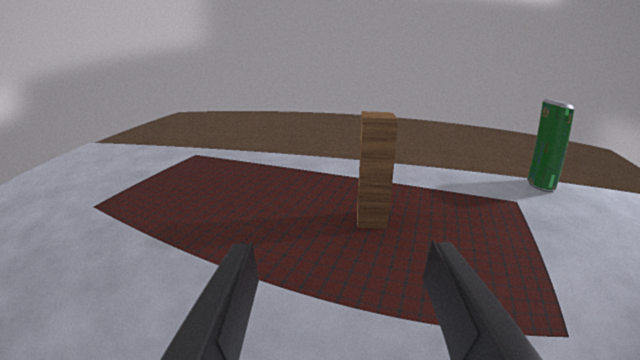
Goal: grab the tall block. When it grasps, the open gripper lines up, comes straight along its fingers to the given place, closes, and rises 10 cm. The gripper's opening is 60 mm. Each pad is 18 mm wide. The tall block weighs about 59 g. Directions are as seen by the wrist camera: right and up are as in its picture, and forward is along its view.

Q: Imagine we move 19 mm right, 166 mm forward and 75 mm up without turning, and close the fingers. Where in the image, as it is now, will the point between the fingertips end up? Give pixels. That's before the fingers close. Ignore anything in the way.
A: (348, 129)

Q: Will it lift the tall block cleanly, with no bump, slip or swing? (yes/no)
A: no

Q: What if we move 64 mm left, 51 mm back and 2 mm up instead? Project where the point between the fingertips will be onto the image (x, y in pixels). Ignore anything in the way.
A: (70, 297)

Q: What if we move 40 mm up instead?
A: (343, 145)

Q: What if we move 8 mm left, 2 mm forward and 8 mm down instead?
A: (318, 283)

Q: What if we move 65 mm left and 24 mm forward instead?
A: (192, 243)
